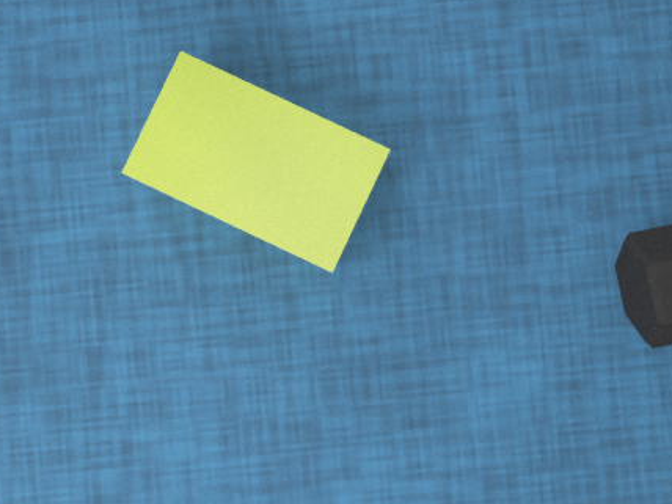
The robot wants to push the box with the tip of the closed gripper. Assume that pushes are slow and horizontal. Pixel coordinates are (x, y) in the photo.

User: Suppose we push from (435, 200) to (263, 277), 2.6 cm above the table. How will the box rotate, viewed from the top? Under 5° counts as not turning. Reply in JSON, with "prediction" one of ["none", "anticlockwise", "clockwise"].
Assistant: {"prediction": "clockwise"}
